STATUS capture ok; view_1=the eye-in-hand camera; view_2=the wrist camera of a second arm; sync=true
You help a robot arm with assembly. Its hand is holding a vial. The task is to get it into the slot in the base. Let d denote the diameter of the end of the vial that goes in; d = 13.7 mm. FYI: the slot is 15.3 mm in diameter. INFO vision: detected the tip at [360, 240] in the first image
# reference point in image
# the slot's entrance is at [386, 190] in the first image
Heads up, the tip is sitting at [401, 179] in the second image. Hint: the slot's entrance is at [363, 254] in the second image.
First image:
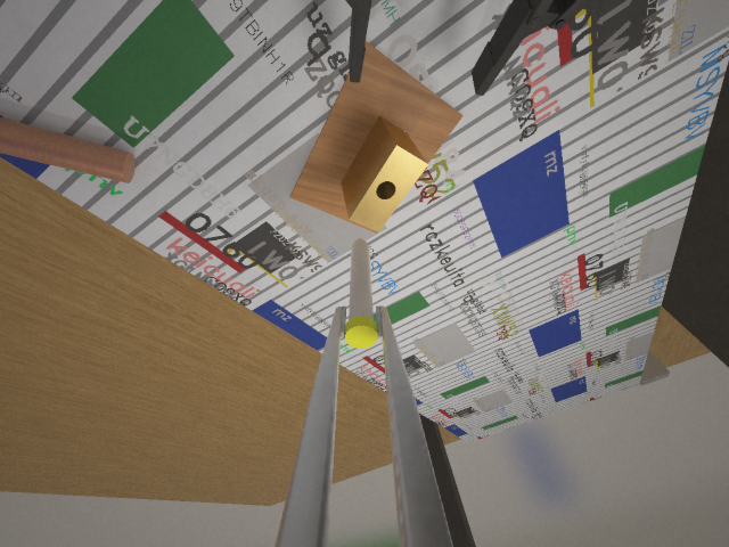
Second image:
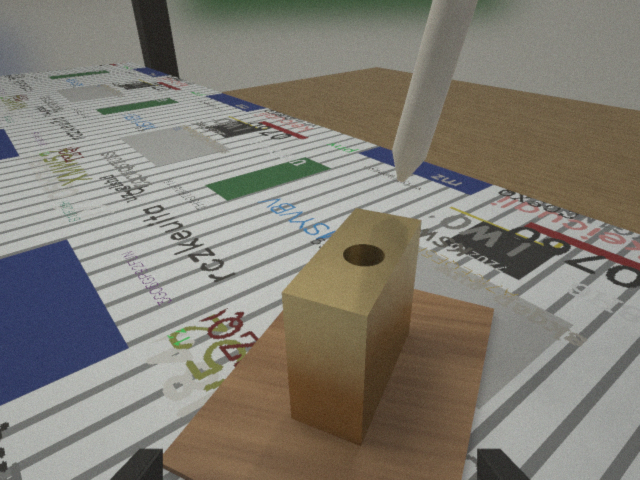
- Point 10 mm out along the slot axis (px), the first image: [388, 197]
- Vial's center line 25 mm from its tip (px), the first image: [360, 256]
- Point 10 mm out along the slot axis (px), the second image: [364, 230]
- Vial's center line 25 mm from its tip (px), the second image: [418, 123]
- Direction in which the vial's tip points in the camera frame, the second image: [-0.14, 0.77, 0.63]
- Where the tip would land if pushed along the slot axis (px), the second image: [398, 210]
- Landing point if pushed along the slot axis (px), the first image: [357, 229]
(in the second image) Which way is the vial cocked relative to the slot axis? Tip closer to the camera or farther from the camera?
Farther
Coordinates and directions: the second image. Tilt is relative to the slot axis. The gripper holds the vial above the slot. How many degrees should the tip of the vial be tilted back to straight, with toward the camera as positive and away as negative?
+7°
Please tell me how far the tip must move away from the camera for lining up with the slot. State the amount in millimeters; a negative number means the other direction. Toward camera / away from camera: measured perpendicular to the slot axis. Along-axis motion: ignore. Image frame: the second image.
-38
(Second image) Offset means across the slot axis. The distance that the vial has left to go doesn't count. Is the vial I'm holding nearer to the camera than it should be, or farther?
It's farther than it should be.
